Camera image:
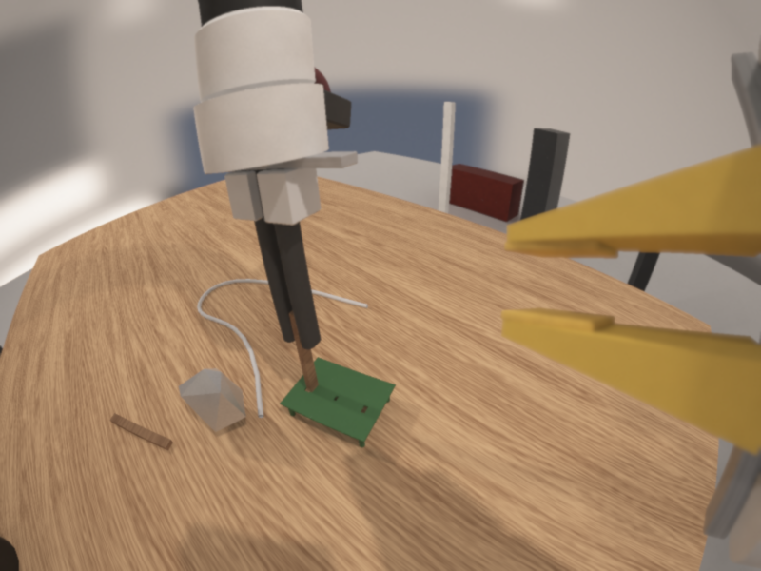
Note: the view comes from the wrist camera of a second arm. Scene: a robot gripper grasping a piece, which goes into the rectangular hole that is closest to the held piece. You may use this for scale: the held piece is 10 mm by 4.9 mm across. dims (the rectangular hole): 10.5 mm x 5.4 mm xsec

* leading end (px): (313, 387)
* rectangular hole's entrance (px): (309, 387)
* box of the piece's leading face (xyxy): [307, 382, 318, 392]
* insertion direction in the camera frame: [0.01, 0.84, 0.55]
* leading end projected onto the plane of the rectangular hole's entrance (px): (313, 387)
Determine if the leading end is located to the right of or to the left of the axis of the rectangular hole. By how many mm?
right, 2.6 mm
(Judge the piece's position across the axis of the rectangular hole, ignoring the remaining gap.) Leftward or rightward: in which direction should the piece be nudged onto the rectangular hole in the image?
Leftward
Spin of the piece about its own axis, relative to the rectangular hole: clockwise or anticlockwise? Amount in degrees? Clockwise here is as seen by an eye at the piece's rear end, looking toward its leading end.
clockwise, 2°
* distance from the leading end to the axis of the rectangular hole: 3.0 mm
